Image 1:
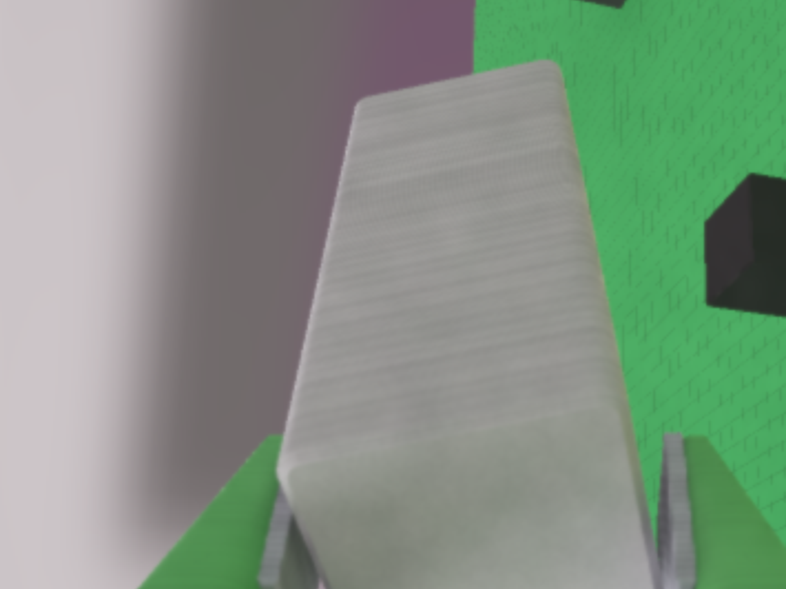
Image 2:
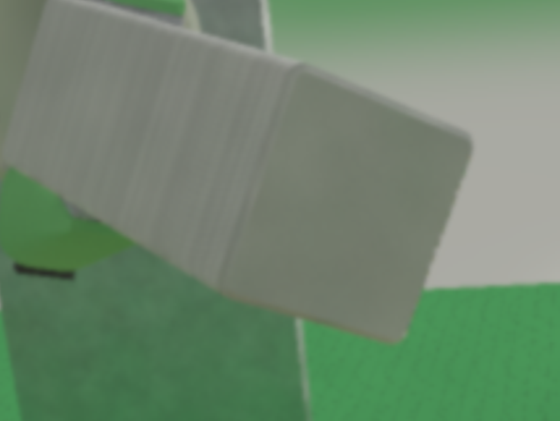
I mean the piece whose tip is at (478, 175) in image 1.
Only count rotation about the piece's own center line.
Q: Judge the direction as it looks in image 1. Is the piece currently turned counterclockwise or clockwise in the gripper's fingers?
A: Counterclockwise

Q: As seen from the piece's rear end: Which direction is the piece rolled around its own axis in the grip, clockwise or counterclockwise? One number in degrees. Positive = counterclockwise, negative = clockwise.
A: 10.8

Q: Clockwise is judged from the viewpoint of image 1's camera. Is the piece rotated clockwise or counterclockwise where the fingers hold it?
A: Counterclockwise

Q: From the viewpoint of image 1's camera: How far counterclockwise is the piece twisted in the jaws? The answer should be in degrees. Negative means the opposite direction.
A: 10.8
